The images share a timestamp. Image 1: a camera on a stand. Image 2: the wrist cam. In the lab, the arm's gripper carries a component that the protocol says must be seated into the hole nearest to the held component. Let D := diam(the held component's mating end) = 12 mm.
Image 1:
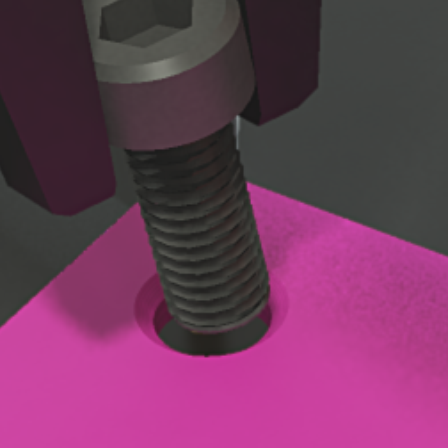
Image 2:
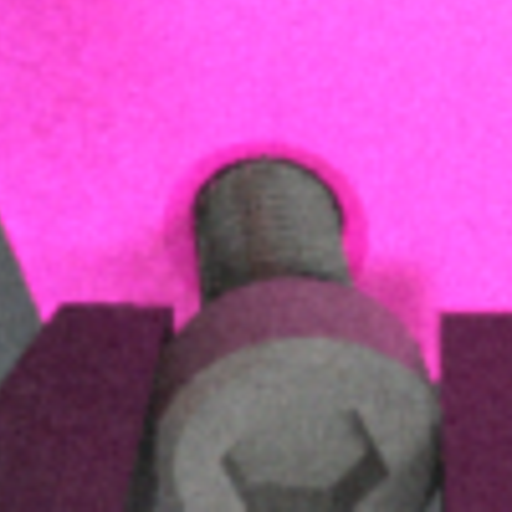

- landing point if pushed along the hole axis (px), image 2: (267, 212)
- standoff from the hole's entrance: 2.2 mm
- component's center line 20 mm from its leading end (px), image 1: (184, 161)
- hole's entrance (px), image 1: (211, 305)
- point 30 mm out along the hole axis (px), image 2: (237, 387)
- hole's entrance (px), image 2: (265, 234)
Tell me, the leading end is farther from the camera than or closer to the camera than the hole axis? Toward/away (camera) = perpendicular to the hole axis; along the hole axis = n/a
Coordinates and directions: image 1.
closer
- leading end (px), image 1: (220, 299)
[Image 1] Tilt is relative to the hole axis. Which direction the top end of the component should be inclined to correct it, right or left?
It should be inclined to the right.
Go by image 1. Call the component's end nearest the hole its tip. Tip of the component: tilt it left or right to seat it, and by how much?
Left by 8.2°
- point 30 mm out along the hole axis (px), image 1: (196, 86)
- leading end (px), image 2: (265, 222)
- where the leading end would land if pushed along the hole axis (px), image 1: (221, 314)
